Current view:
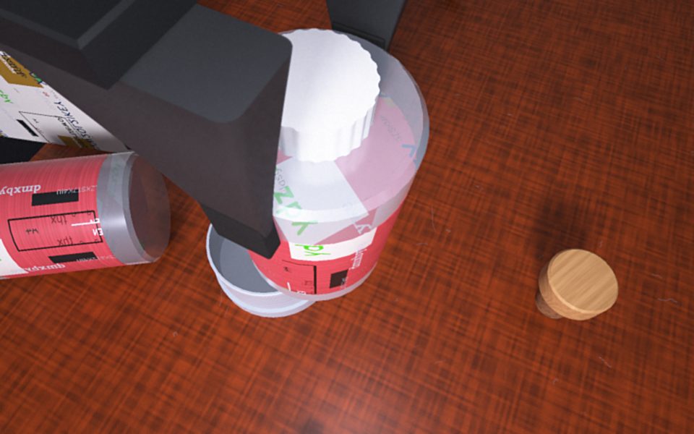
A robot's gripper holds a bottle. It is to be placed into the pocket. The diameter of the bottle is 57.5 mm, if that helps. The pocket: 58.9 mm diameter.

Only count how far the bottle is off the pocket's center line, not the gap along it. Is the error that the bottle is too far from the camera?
No
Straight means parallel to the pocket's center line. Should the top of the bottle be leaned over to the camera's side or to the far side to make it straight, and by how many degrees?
To the far side, 6 degrees.
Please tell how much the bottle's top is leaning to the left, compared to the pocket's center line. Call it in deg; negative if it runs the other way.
-2
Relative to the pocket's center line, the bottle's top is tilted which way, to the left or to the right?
Right
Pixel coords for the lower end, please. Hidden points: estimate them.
(316, 235)
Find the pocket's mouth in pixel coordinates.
(268, 235)
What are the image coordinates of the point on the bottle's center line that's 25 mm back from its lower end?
(315, 212)
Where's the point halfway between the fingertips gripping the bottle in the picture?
(310, 147)
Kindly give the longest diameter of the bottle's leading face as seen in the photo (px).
124
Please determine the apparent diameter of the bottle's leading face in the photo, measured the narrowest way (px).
116
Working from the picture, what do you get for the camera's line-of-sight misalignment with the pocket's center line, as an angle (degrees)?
27
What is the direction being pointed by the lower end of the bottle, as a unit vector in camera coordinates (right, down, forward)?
[-0.06, 0.38, 0.92]
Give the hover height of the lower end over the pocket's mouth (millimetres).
25.5
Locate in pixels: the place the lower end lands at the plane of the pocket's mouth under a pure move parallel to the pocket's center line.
(319, 257)
